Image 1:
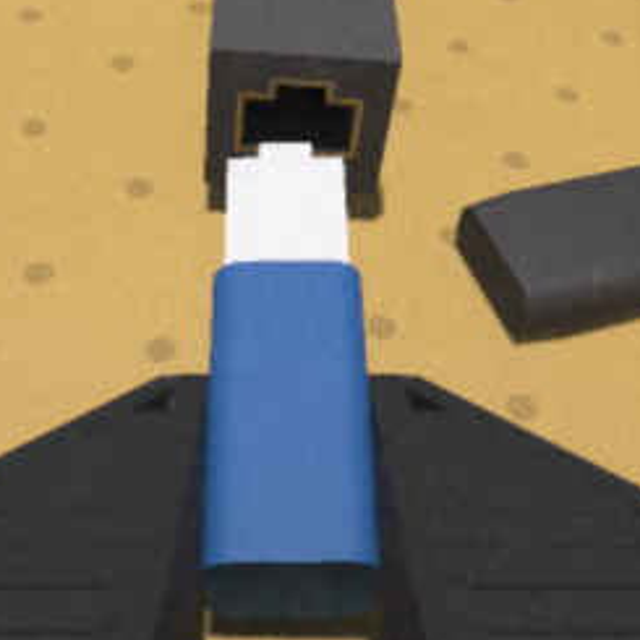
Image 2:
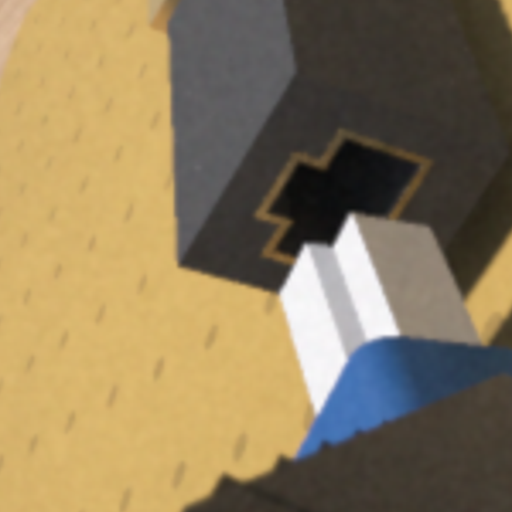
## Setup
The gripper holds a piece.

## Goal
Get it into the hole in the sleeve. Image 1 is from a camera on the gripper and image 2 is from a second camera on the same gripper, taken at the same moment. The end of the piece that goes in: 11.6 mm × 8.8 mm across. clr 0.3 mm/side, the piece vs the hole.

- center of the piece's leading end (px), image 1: [285, 177]
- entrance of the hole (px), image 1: [297, 126]
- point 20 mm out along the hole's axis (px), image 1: [298, 264]
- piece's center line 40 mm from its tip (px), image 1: [290, 559]
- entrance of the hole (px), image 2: [347, 207]
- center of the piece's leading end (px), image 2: [359, 276]
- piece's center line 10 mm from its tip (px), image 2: [392, 362]
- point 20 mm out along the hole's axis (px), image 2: [382, 371]
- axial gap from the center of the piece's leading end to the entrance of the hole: 7 mm
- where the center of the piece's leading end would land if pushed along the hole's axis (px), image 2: [348, 221]
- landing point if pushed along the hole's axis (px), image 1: [285, 130]

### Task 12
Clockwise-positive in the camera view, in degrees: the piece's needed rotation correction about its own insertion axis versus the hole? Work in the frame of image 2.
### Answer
5°

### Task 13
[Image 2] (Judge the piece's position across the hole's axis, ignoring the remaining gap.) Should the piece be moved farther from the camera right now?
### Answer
No

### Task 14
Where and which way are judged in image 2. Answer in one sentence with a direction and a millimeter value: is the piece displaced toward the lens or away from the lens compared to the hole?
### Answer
It is displaced 1 mm away from the lens.

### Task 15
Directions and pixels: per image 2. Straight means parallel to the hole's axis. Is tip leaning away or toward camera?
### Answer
toward

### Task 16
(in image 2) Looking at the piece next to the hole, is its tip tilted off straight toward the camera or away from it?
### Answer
Its tip is tilted off toward the camera.

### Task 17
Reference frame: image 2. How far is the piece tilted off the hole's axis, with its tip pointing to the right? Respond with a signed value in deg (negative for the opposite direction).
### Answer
-6

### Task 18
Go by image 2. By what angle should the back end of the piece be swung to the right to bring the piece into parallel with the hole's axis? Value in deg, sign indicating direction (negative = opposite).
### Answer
-6
